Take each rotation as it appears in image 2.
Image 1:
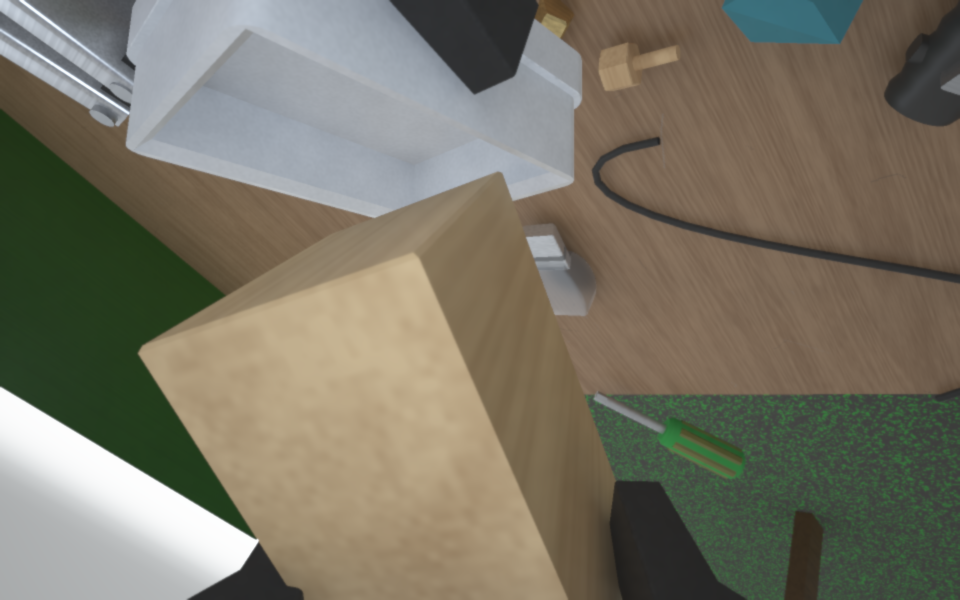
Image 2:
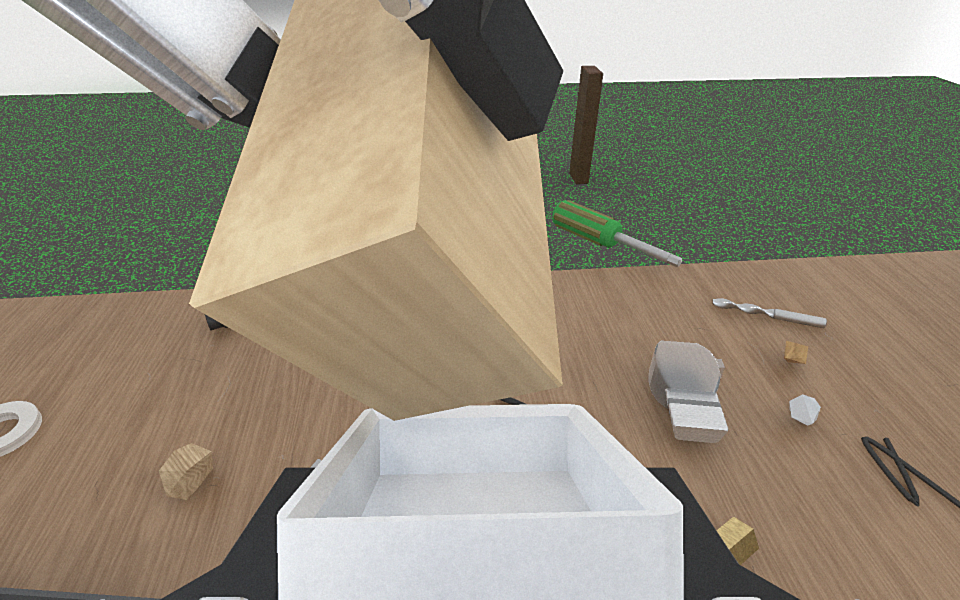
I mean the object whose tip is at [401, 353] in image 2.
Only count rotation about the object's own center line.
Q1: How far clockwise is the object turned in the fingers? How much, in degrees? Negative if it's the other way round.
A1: +11
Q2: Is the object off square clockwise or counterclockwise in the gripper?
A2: clockwise
